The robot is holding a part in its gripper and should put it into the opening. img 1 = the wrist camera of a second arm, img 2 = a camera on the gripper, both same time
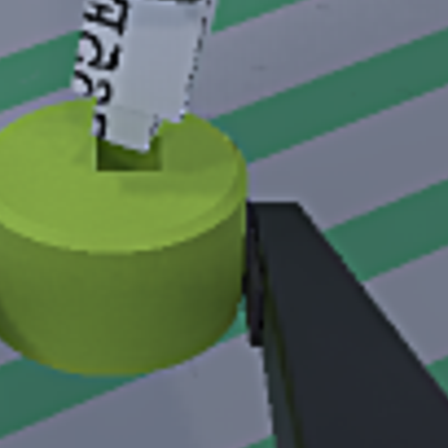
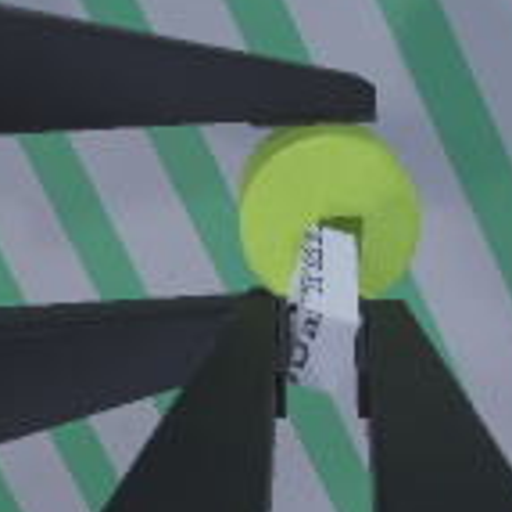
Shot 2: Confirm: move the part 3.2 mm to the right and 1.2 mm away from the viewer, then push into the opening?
No. Swing the part's back end 8° to the right and 7° toward the viewer, pivoting on its tip. Twist it 17° anticlockwise, as seen from its back end. Then make that move, and guide it straight in.
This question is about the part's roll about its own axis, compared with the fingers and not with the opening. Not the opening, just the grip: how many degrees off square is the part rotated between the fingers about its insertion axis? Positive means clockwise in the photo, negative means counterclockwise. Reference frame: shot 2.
17°
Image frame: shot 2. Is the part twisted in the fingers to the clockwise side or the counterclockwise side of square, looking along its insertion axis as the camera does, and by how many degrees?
the clockwise side, 17 degrees
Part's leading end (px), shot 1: [126, 128]
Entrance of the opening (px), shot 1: [127, 153]
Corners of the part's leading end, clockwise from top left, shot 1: [107, 104], [162, 121], [146, 154], [89, 136]
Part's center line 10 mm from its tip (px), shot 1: [144, 43]
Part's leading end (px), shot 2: [321, 247]
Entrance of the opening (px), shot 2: [341, 237]
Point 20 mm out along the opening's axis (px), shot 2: [356, 279]
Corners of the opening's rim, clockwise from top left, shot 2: [319, 217], [362, 216], [362, 257], [319, 259]
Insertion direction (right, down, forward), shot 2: [-0.09, -0.30, 0.95]
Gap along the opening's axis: 5.0 mm
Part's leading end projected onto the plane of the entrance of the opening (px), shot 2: [318, 237]
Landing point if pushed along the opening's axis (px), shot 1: [126, 172]
